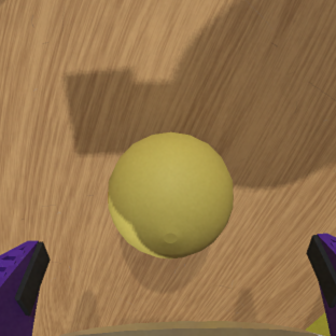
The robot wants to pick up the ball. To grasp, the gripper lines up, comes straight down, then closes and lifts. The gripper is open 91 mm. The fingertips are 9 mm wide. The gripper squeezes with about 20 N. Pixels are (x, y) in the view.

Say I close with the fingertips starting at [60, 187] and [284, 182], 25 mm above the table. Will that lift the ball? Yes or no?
Yes
